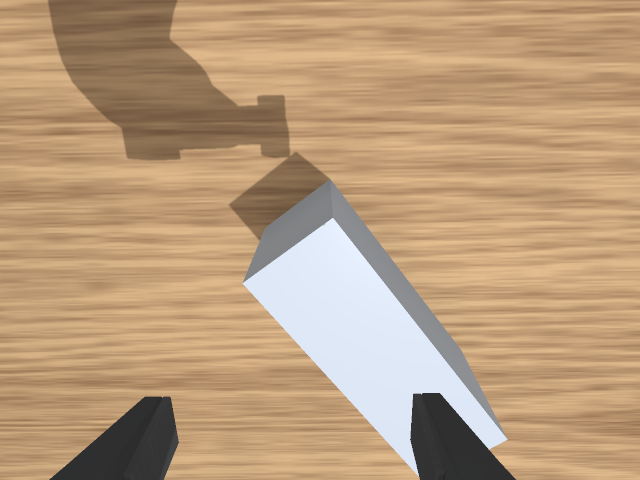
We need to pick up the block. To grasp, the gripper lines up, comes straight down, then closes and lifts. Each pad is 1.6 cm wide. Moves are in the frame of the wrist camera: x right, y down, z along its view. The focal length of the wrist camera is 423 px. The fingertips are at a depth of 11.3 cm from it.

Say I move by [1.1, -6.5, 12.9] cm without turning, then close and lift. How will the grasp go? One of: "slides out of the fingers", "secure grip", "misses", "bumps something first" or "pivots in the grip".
slides out of the fingers
